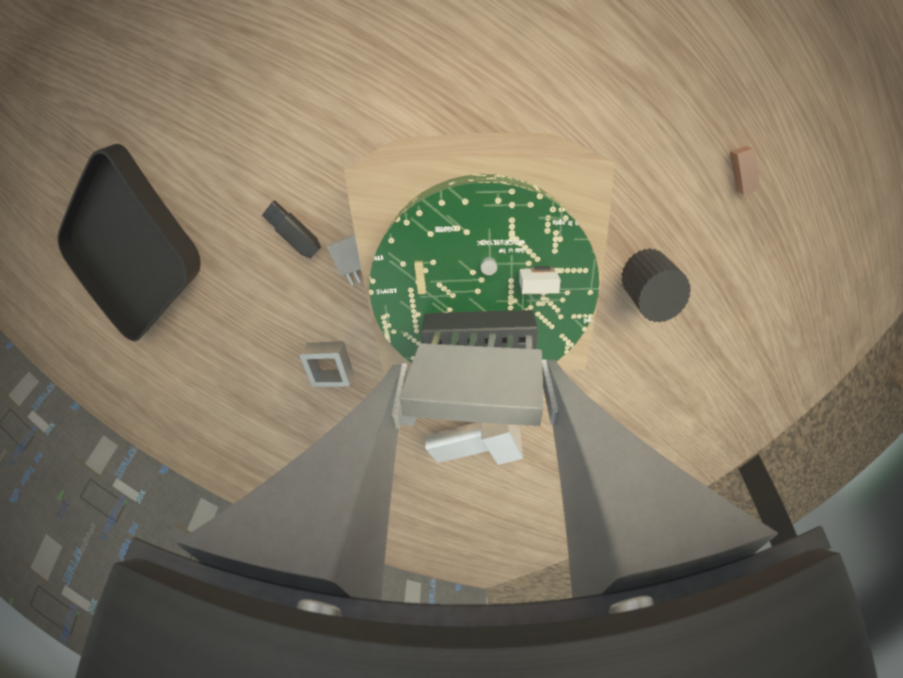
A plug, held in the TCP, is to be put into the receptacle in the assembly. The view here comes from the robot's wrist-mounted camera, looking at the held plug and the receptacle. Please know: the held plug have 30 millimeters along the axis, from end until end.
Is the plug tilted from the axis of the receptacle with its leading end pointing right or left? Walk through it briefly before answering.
Leading end at (483, 335)
20 mm back along its center line: (475, 384)
If it were straight, that would be at (486, 384)
The difference has a component of 11.1 px left
At about 4.21 px/mm, that's 11.1 / 4.21 = 2.6 mm
Its rear end leans asin(2.6 / 20) = 7° that way, so its leading end points right
So: Right
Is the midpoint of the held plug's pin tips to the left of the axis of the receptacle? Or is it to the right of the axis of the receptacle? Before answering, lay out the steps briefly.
Leading end at (483, 335), receptacle at (480, 341)
Gap along the axis ≈ 4.7 mm
Pushed straight in, it lands at (482, 326)
Its miss has a component of 3.5 px right
Scale that way ≈ 3.4 px/mm
Offset = 3.5 / 3.4 = 1.0 mm
So: Right
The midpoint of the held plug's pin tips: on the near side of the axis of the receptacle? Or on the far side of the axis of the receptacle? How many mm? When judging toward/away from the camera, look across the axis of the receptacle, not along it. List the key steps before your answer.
Leading end at (483, 335), receptacle at (480, 341)
Gap along the axis ≈ 4.7 mm
Pushed straight in, it lands at (482, 326)
Its miss has a component of 15.6 px to the near side
Scale that way ≈ 2.77 px/mm
Offset = 15.6 / 2.77 = 5.6 mm
So: Near side, 5.6 mm
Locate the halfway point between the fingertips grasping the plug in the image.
(474, 368)
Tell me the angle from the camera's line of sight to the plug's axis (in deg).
36°
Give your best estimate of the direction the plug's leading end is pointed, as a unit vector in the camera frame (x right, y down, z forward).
[0.17, -0.58, 0.79]
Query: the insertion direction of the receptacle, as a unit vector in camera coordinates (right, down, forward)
[0.03, -0.59, 0.81]
